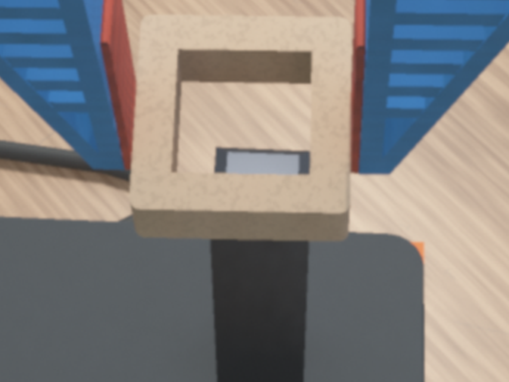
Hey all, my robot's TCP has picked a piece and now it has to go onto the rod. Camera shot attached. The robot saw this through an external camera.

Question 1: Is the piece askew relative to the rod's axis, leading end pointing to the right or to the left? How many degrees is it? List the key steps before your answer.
Leading end at (244, 142)
10 mm back along its center line: (242, 112)
If it were straight, that would be at (244, 105)
The difference has a component of 1.4 px to the left
At about 7.13 px/mm, that's 1.4 / 7.13 = 0.2 mm
Its rear end leans asin(0.2 / 10) = 1° that way, so its leading end points to the right
Answer: right, 1°
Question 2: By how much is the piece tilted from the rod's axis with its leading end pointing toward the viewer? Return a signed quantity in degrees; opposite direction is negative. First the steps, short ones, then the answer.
If it were straight, the piece would be seen about 31° from end-on
It's seen about 25° from end-on
Its rear end leans 31 - 25 = 6° toward the viewer, so its leading end points away from the viewer
Answer: -6
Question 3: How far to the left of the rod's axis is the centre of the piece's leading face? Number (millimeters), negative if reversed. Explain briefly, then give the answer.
Leading end at (244, 142), rod at (261, 184)
Gap along the axis ≈ 10.8 mm
Pushed straight on, it lands at (245, 179)
Its miss has a component of 16.3 px to the left
Scale that way ≈ 6.72 px/mm
Offset = 16.3 / 6.72 = 2.4 mm
Answer: 2.4
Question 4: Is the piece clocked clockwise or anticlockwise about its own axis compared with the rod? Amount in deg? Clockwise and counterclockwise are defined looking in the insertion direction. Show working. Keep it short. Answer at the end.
Across its leading end, its midline runs from (140, 140) to (349, 144)
Matched to the rod, that would run from (140, 138) to (349, 146)
So it's rolled about 1° anticlockwise
Answer: anticlockwise, 1°
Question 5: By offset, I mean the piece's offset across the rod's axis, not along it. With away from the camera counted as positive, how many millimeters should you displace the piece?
-0.9 mm
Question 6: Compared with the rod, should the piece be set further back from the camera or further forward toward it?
Further forward
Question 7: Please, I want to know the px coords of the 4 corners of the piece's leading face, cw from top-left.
(146, 48), (349, 51), (348, 242), (134, 237)
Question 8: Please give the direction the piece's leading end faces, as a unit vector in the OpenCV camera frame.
[0.04, 0.50, 0.87]
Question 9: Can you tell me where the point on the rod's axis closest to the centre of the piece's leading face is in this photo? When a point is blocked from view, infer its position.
(261, 147)
